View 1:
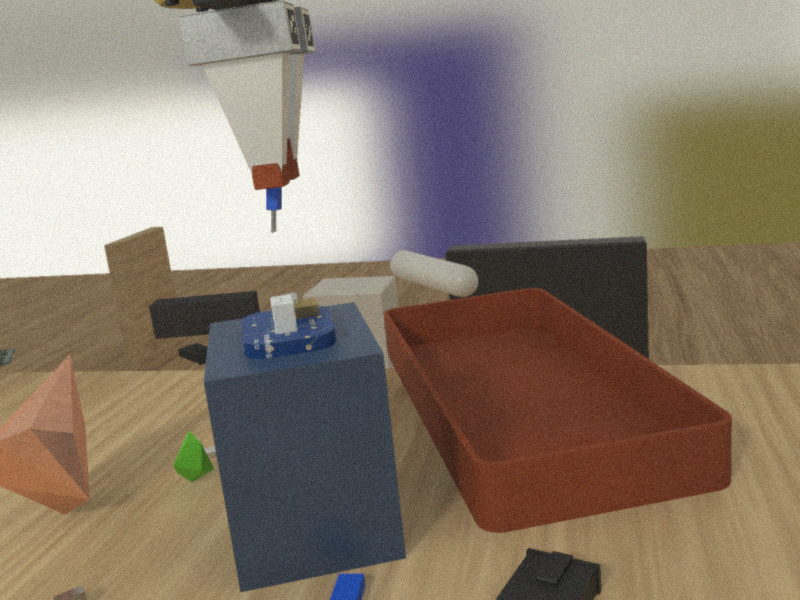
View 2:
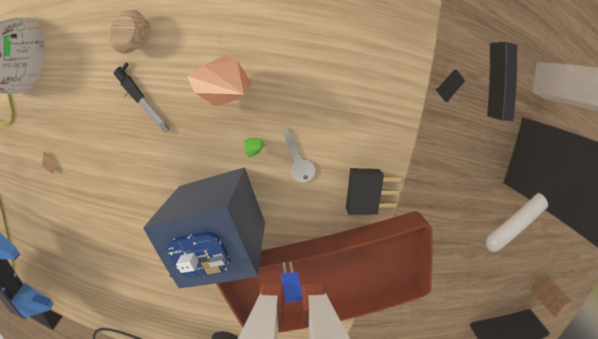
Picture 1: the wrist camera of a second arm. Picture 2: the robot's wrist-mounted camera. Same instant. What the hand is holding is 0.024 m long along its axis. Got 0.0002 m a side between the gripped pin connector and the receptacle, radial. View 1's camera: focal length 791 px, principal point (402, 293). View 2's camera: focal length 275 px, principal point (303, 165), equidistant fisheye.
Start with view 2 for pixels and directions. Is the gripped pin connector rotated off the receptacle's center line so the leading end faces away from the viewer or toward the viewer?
toward

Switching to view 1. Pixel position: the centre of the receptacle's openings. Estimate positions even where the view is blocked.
(281, 299)

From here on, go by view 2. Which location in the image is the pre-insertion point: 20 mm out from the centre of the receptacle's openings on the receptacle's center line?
(174, 289)

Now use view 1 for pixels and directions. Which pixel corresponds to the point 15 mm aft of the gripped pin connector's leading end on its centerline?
(274, 194)

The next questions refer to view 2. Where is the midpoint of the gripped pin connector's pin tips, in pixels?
(287, 262)

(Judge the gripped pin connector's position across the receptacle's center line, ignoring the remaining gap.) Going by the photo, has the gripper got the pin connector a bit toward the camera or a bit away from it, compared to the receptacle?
A bit toward the camera, 35.2 mm.

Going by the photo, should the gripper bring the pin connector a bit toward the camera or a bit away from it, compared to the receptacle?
A bit away from the camera, 35.2 mm.

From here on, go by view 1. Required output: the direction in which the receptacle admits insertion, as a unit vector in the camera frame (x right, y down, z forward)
[0.10, 0.96, 0.26]

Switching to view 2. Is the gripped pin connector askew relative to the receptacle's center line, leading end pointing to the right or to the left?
left

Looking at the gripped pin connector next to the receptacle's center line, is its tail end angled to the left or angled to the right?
right

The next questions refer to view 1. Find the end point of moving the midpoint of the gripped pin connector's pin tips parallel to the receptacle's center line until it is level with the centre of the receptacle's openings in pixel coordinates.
(277, 259)

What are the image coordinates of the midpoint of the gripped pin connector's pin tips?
(273, 232)

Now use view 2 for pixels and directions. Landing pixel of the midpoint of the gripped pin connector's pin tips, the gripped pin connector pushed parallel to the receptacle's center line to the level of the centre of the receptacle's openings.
(287, 250)

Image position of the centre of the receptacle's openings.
(185, 267)

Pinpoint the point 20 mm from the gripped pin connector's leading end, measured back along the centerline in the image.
(292, 292)

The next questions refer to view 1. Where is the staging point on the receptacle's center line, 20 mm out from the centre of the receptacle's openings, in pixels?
(273, 238)

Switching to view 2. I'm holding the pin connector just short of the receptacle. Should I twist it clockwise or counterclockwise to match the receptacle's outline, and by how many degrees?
Counterclockwise, 16 degrees.

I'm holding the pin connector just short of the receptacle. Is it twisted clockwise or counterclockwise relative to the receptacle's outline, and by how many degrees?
Clockwise, 16 degrees.

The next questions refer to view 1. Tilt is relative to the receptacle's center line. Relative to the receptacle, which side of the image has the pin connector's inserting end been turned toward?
Left

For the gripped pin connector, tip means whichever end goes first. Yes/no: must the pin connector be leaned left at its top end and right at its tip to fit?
yes
